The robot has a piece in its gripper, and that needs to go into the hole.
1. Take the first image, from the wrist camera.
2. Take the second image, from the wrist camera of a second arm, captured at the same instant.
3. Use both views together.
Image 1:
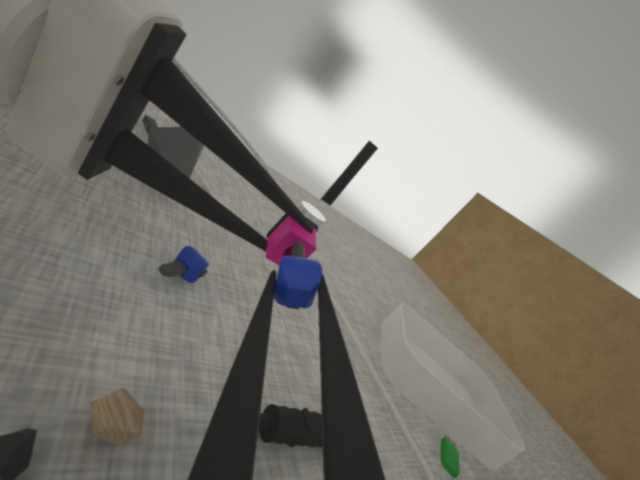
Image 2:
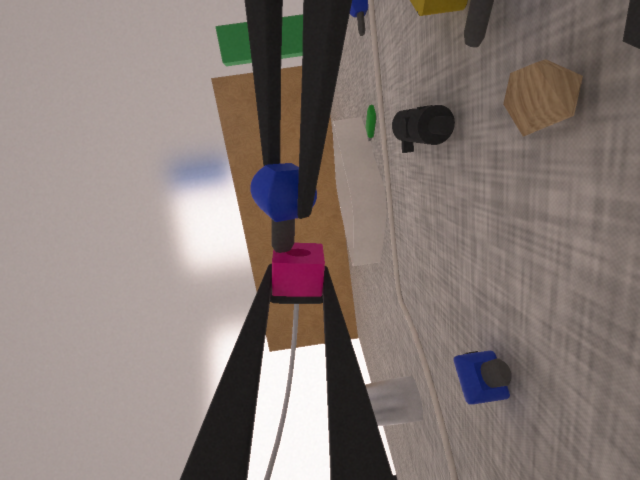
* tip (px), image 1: [298, 246]
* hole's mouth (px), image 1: [290, 252]
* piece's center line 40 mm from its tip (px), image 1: [297, 297]
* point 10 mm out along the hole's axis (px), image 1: [290, 264]
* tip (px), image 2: [283, 249]
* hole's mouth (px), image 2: [298, 252]
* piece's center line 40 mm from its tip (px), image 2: [283, 168]
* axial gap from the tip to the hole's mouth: 1.6 mm
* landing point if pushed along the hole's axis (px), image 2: [283, 252]
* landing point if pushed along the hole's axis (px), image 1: [298, 244]
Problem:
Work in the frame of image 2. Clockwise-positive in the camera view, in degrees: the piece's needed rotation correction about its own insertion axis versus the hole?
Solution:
28°
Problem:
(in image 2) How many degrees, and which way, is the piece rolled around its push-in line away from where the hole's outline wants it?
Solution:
28° counterclockwise.
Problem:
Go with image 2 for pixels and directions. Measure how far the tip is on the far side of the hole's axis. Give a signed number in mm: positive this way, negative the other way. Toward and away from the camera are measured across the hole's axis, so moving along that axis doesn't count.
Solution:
-0.4
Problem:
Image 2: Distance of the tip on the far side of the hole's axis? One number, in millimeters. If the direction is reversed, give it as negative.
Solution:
-0.4
